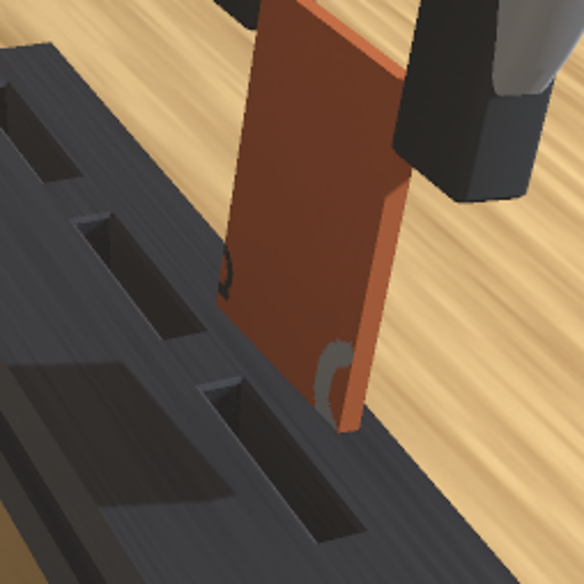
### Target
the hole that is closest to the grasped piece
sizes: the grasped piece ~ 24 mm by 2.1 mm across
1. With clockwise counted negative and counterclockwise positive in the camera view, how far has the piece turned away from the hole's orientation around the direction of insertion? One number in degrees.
+3°
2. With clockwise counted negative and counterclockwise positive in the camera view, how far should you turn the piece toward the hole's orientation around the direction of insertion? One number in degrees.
-3°
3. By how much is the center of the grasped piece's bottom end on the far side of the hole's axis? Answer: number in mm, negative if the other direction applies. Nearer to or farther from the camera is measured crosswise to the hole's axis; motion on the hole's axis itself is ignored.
5
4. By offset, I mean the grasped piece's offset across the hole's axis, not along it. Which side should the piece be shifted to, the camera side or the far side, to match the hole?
The camera side, 5 mm.
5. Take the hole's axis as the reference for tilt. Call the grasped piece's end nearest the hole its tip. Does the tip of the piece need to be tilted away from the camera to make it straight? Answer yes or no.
yes
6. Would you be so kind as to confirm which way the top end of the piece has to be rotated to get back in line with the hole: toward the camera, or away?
Toward
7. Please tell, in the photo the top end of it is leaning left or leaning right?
right
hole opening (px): [277, 454]
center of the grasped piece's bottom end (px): [283, 366]
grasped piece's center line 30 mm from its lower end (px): [339, 52]
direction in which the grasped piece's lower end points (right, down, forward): [-0.16, 0.80, 0.58]
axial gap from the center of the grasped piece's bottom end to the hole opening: 6 mm
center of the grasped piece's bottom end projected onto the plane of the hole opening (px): [281, 422]
